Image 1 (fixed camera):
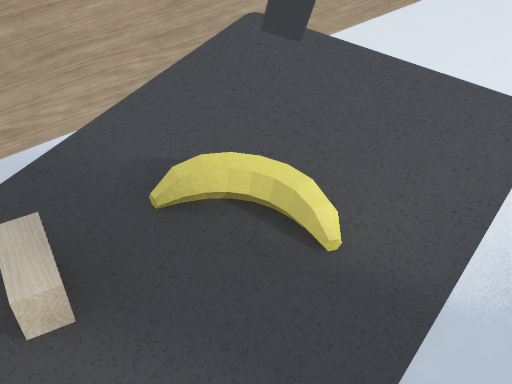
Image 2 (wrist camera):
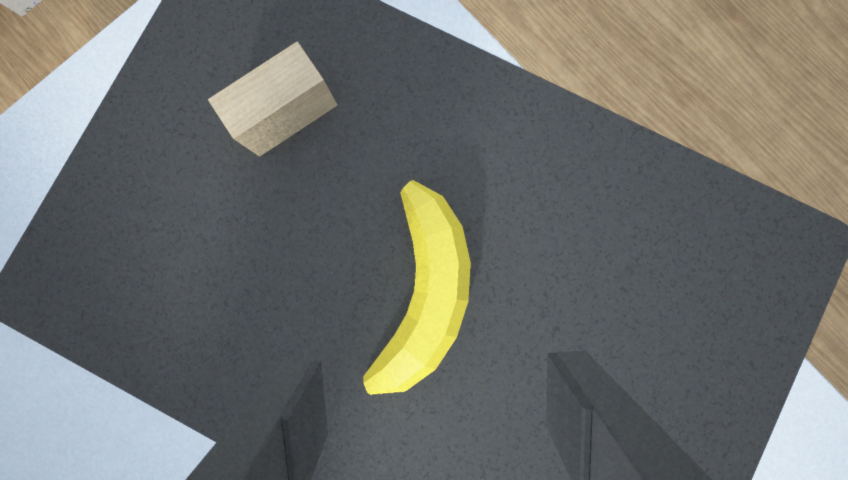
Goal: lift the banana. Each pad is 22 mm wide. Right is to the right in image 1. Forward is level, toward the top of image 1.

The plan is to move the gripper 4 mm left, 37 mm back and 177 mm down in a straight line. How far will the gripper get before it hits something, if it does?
About 130 mm
